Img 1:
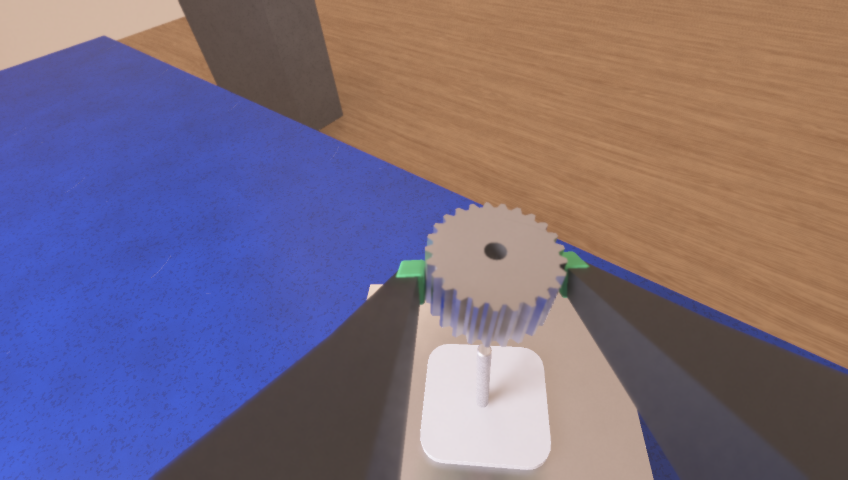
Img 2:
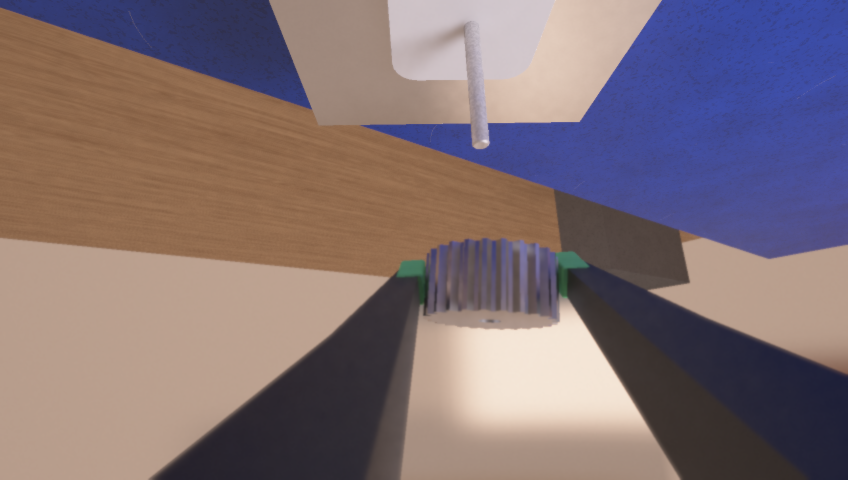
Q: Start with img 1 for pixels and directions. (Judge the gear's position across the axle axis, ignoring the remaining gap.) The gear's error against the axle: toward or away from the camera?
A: Toward
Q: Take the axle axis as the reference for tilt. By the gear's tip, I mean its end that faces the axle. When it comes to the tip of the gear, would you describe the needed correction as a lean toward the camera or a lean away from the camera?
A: Toward
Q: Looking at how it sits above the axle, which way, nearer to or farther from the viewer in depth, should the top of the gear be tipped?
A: Away from the viewer
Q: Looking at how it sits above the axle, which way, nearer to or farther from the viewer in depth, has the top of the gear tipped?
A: Toward the viewer
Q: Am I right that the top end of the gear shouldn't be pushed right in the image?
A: Yes
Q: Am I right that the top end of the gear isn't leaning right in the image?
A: No
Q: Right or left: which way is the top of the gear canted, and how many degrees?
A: Right, 5.6 degrees
